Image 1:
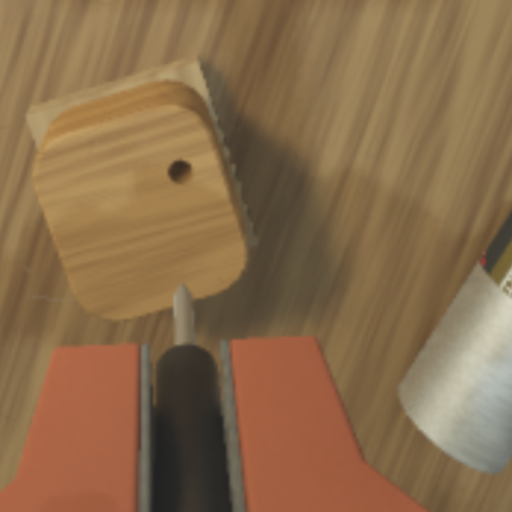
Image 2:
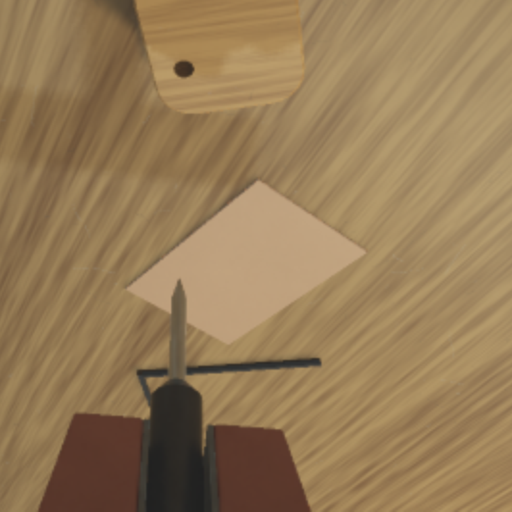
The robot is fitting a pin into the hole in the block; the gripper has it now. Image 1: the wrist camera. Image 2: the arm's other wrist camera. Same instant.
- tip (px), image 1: (182, 283)
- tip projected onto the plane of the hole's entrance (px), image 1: (176, 138)
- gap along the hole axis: 54.3 mm
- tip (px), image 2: (179, 279)
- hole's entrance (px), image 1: (180, 171)
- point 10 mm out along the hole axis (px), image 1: (181, 193)
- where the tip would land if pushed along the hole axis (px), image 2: (183, 92)
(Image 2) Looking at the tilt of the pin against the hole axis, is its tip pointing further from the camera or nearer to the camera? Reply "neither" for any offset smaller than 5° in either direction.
neither
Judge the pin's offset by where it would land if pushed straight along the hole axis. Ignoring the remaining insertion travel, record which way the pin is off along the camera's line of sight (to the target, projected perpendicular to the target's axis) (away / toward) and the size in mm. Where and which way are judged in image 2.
Away, 7.0 mm
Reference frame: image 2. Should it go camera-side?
Yes.
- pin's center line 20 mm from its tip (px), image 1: (186, 375)
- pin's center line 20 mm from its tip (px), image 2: (176, 402)
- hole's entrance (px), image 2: (183, 69)
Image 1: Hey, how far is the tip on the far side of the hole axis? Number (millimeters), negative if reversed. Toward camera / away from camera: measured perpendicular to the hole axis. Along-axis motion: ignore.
-6.9
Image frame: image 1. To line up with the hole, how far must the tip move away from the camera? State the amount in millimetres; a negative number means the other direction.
+6.9
